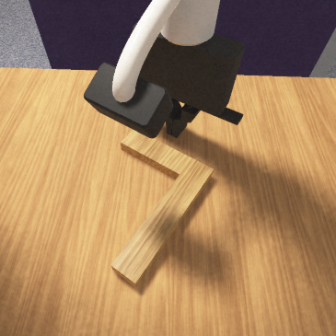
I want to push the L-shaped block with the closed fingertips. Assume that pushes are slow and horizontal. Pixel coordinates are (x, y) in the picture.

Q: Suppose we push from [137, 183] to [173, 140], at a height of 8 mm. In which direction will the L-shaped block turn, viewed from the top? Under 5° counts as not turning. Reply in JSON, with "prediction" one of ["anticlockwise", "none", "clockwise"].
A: {"prediction": "clockwise"}
